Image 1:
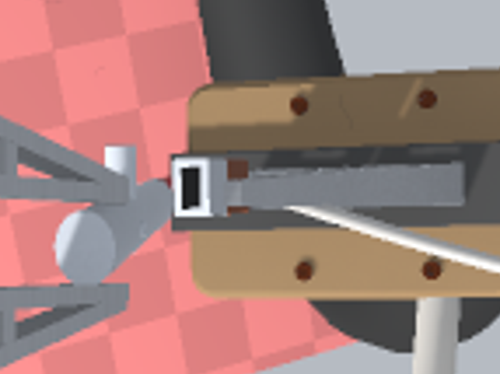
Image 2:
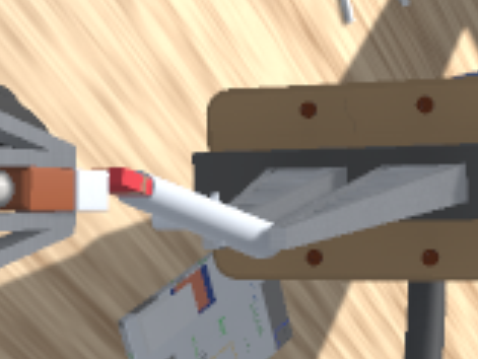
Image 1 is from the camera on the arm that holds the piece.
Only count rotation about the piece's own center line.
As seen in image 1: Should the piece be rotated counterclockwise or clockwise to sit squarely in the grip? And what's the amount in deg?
1° clockwise

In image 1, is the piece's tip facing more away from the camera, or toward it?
Away

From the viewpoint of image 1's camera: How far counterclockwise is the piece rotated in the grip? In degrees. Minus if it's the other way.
1
